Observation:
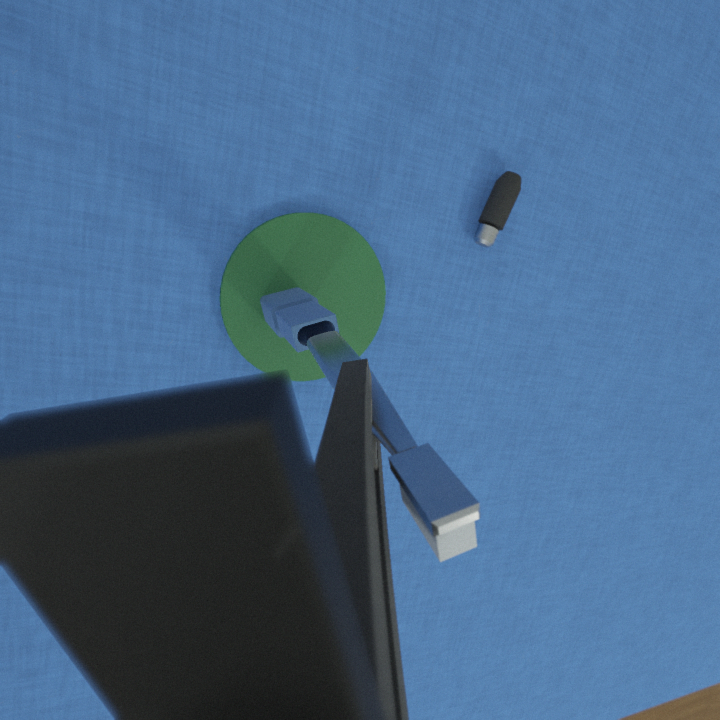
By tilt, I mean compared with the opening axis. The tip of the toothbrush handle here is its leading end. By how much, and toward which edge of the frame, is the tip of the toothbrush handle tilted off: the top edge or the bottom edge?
3.0° toward the top edge

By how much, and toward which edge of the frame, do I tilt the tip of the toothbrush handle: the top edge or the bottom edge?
3.0° toward the bottom edge

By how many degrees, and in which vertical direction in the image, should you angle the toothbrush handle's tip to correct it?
3.0° down

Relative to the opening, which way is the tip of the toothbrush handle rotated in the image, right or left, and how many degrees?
Right, 4.0 degrees

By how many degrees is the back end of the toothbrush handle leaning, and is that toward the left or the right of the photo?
4.0°, toward the left.

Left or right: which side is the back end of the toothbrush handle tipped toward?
Left
